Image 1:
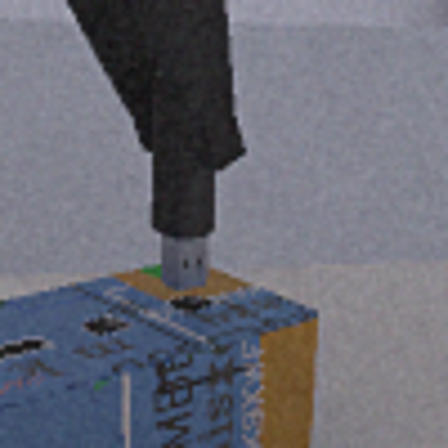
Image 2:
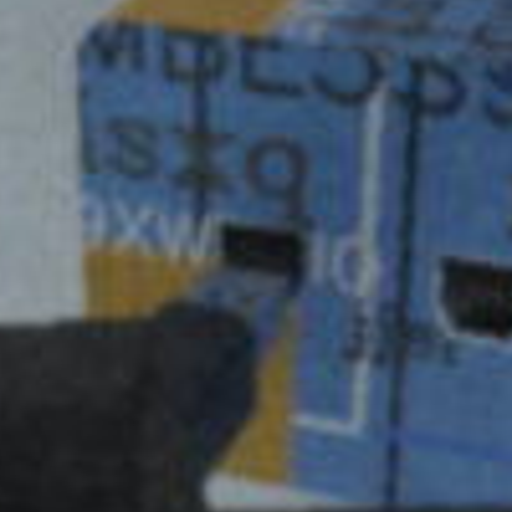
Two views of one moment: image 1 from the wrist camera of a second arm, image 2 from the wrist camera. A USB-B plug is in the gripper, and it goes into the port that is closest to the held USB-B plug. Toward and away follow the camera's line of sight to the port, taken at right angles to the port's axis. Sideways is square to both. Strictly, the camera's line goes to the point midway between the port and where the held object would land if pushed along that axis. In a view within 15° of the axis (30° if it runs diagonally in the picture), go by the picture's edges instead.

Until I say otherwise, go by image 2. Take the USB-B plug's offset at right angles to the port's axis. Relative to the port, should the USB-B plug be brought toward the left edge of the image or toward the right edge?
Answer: It should be brought toward the left edge.

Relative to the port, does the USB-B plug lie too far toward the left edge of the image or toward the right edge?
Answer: It lies too far toward the right edge.

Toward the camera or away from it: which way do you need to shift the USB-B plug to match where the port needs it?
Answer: Toward

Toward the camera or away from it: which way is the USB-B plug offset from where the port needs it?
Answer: Away
